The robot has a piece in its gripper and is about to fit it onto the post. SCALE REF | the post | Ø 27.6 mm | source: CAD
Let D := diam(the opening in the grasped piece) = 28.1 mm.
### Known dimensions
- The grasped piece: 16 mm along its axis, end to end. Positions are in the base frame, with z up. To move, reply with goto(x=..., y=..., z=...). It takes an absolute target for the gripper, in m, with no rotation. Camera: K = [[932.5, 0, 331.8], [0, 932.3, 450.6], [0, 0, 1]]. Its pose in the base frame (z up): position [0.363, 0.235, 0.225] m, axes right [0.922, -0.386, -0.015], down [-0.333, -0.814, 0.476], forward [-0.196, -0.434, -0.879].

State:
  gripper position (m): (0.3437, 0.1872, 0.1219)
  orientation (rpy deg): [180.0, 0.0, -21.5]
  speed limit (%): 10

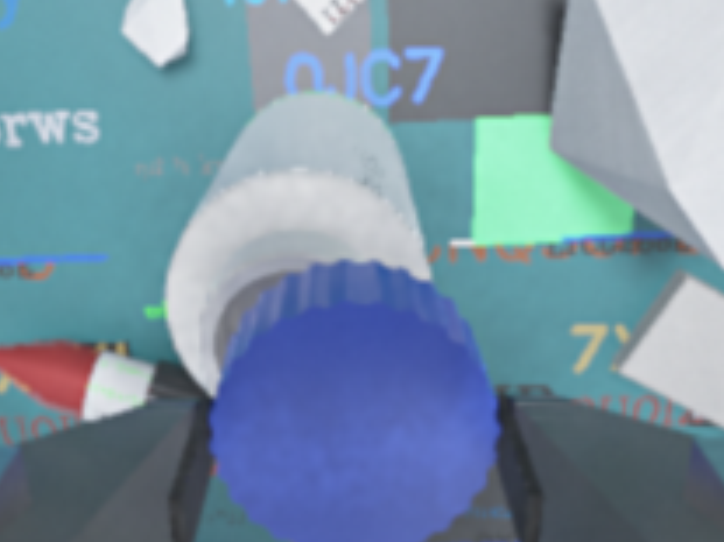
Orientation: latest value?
[180.0, 0.0, -21.5]

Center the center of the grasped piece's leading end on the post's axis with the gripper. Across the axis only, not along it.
goto(x=0.3368, y=0.1916, z=0.1219)

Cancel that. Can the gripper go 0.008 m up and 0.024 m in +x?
goto(x=0.3677, y=0.1872, z=0.1299)
